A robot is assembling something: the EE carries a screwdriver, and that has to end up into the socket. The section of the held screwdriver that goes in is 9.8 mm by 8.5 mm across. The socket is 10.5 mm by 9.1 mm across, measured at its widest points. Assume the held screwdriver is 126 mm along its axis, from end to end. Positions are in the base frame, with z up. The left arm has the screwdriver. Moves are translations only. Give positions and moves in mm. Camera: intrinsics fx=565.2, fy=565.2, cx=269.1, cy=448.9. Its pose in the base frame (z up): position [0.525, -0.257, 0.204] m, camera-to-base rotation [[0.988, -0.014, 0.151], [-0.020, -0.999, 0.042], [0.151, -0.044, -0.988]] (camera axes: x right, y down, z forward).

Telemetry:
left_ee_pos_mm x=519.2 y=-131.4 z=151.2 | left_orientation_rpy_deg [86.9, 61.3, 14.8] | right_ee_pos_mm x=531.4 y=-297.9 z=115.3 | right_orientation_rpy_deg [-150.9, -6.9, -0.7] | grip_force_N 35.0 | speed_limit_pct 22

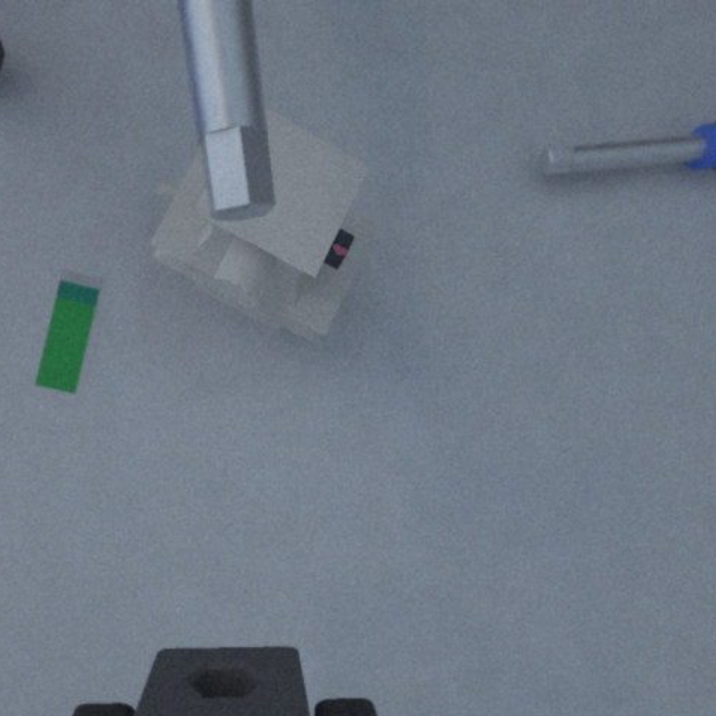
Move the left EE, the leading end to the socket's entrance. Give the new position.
x=516.1 y=-198.5 z=143.5
